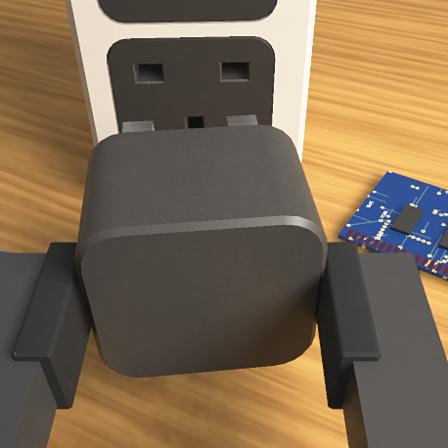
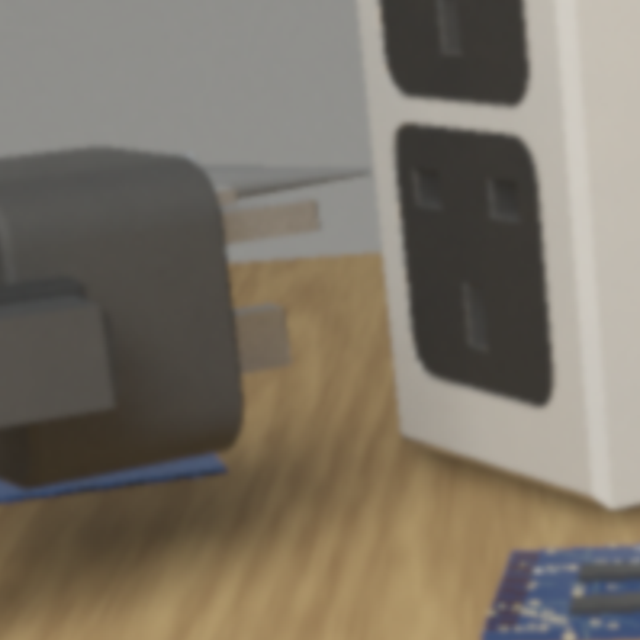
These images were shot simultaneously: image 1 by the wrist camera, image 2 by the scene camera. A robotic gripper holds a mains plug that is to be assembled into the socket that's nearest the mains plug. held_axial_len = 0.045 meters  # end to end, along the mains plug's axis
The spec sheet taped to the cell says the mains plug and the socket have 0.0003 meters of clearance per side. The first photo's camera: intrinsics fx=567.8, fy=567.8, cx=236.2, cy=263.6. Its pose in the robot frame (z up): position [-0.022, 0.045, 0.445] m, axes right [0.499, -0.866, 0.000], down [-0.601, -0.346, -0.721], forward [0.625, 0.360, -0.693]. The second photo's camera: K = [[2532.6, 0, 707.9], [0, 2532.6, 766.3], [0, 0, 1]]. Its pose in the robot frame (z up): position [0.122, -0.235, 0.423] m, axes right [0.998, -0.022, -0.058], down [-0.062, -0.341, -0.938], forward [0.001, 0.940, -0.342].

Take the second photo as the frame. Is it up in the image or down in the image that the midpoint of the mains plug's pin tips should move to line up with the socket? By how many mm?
2 mm down
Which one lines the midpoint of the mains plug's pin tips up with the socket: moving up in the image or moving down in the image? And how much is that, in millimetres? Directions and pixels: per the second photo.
2 mm down
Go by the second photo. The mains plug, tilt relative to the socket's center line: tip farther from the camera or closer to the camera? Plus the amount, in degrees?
3° farther
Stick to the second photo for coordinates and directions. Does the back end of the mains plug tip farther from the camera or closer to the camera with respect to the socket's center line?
closer
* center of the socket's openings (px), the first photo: [193, 106]
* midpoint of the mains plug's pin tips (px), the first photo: [192, 162]
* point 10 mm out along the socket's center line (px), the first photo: [193, 125]
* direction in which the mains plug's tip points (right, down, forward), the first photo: [-0.11, -0.69, 0.72]
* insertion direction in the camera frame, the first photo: [-0.05, -0.69, 0.72]
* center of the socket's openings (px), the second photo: [470, 263]
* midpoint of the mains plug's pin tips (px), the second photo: [276, 278]
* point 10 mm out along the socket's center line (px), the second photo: [407, 273]
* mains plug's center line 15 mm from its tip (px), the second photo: [174, 294]
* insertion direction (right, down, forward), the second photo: [0.83, -0.24, 0.51]
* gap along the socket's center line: 30 mm
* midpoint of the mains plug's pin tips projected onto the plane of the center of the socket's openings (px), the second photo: [469, 249]
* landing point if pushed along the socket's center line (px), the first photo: [193, 100]
